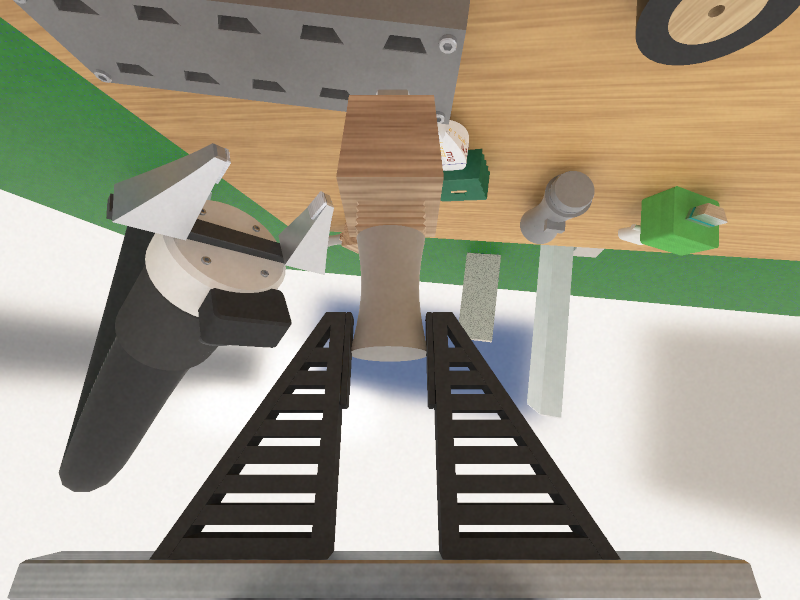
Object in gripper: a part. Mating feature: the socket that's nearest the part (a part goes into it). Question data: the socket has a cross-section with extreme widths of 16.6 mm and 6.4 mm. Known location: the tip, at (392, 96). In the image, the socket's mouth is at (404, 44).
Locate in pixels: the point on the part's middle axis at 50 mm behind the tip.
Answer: (391, 211)
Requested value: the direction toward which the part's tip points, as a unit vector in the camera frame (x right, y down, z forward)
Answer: [0.00, -0.91, 0.42]
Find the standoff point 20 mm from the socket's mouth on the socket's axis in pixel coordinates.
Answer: (396, 93)
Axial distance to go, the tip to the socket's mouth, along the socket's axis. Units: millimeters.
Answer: 22.8 mm
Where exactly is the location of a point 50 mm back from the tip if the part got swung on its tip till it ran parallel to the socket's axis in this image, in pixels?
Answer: (371, 231)
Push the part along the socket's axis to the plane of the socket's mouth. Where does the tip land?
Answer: (402, 40)
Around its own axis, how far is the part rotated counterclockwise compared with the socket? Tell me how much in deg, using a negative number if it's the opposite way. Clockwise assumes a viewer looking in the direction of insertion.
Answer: +1
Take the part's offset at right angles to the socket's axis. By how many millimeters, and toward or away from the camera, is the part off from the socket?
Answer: 1.4 mm toward the camera.
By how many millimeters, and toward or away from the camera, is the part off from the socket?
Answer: 1.4 mm toward the camera.
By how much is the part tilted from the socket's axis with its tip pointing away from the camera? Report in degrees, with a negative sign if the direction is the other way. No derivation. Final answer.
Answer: +17
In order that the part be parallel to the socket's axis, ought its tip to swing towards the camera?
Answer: Yes
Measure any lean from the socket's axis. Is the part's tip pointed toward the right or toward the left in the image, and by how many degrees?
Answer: Toward the left, 6°
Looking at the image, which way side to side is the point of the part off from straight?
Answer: Left
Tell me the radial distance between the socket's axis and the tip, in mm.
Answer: 1.8 mm
